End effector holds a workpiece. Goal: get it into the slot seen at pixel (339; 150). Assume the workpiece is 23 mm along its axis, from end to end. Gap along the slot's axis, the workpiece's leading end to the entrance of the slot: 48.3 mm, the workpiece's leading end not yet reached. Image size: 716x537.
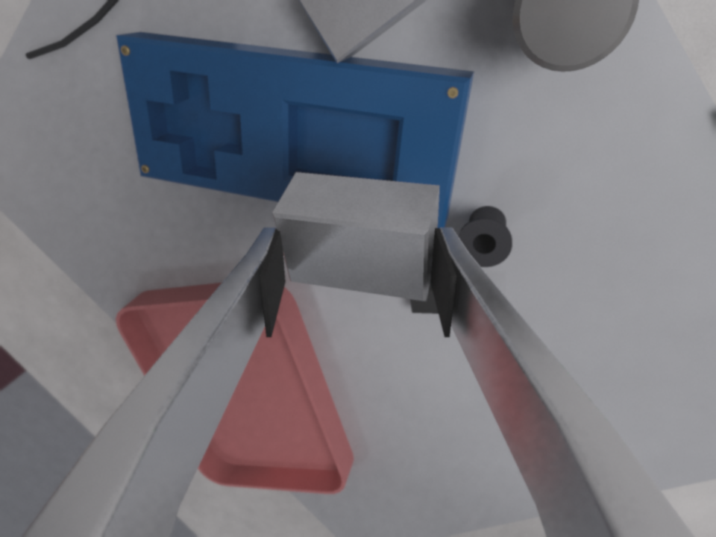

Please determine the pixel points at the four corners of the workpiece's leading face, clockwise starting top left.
(300, 173), (436, 185), (433, 251), (312, 237)

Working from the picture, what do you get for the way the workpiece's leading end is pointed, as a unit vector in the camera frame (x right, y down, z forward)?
[0.26, -0.71, 0.66]

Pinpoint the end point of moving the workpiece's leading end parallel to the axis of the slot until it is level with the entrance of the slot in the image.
(398, 168)

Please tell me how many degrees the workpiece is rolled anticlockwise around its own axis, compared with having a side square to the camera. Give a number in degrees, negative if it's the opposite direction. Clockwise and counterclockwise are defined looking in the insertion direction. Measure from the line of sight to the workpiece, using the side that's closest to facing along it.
19

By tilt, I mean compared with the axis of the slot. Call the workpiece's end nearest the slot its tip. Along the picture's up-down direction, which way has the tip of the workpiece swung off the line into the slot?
Upward

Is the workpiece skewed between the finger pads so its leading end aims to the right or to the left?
right

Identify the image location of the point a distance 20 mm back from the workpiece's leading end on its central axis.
(353, 254)

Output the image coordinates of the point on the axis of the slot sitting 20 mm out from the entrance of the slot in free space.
(323, 165)

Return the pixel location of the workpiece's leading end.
(368, 213)

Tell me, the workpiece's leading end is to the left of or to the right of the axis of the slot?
right

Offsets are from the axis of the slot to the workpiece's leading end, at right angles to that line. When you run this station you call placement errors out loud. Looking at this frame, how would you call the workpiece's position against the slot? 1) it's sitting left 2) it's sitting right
2

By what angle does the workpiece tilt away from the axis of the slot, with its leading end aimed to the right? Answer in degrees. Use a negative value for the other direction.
-1

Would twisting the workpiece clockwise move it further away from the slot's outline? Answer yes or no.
No

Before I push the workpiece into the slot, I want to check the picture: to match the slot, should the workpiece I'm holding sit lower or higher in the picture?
higher

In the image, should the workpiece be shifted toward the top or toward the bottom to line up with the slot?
Toward the top
